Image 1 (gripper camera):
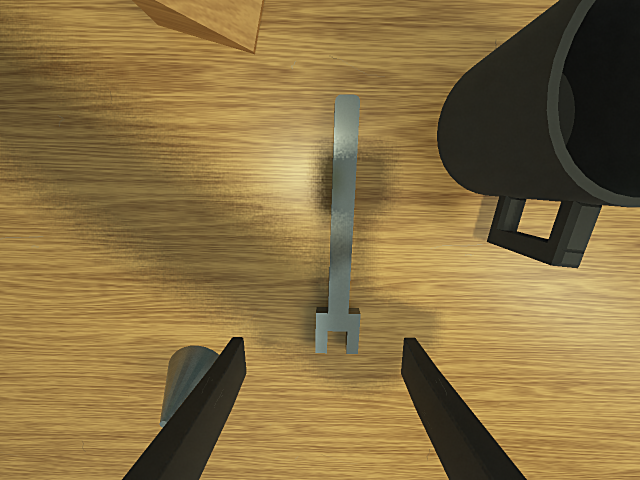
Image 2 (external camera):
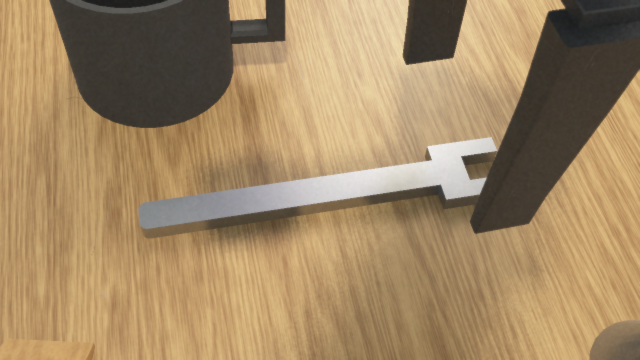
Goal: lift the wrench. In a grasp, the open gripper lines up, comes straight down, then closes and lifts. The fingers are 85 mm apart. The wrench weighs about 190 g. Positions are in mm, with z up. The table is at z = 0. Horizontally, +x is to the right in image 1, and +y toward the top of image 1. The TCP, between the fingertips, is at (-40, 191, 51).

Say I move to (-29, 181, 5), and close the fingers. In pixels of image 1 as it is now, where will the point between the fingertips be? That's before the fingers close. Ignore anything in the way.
(338, 324)

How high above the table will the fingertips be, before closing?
5 mm

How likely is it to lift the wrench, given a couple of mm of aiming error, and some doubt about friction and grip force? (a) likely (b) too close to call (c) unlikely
a
